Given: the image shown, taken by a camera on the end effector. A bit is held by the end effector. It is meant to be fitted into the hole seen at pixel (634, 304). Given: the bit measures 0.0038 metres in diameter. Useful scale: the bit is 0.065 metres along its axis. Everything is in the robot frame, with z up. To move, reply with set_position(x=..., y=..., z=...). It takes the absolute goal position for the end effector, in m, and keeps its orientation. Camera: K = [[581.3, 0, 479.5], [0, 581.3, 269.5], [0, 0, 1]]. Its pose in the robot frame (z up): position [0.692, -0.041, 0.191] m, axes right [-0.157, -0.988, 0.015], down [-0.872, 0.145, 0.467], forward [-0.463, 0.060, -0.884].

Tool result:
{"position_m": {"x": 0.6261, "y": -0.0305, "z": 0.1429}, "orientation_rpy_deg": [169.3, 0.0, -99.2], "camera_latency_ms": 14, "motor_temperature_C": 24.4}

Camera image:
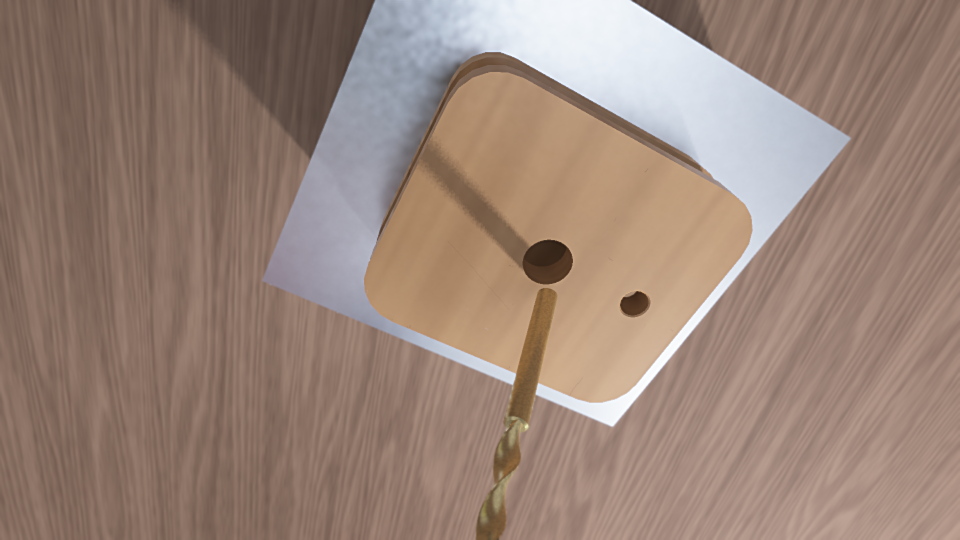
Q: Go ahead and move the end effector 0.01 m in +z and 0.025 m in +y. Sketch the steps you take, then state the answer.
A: Now at {"x": 0.6261, "y": -0.0305, "z": 0.1429}
Move by {"x": 0.0000, "y": 0.0250, "z": 0.0100}
x: 0.6261 + 0.0000 = 0.6261
y: -0.0305 + 0.0250 = -0.0055
z: 0.1429 + 0.0100 = 0.1529
Final answer: set_position(x=0.6261, y=-0.0055, z=0.1529)
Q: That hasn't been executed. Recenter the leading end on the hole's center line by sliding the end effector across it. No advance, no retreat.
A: set_position(x=0.6195, y=-0.0470, z=0.1429)
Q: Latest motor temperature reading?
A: 24.4 C
